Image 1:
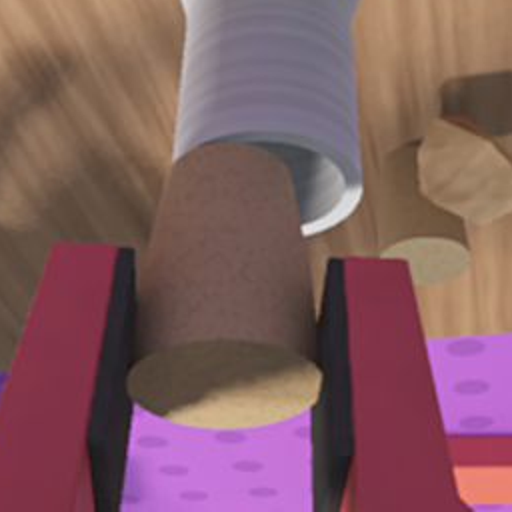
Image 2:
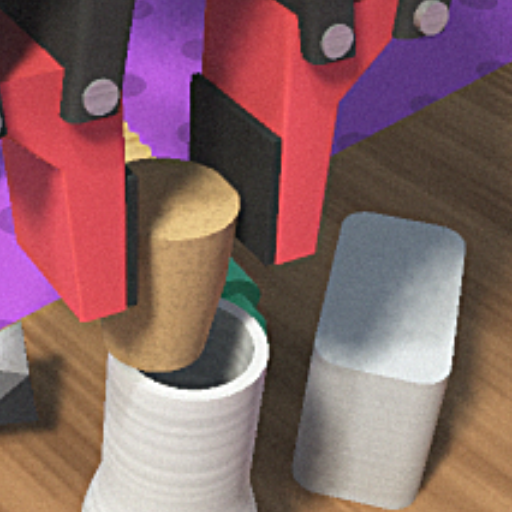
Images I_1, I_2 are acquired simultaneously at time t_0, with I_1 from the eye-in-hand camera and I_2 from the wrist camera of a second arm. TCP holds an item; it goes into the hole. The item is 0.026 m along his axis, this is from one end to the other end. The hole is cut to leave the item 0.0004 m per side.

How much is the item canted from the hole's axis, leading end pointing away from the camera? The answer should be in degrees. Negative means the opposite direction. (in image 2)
-3
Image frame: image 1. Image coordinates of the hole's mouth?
[265, 188]
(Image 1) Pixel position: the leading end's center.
[228, 181]
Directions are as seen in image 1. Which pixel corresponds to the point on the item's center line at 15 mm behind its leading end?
[226, 292]
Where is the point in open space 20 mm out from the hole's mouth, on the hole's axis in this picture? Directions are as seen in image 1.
[262, 343]
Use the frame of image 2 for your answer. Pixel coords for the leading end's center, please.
[153, 337]
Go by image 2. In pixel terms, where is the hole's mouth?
[188, 343]
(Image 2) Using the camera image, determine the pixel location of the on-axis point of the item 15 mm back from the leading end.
[161, 257]
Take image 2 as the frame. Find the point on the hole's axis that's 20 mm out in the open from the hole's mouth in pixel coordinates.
[199, 239]
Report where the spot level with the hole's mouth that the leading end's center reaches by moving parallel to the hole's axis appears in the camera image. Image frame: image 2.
[153, 341]
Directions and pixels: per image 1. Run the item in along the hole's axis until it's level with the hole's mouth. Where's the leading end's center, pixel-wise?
[229, 175]
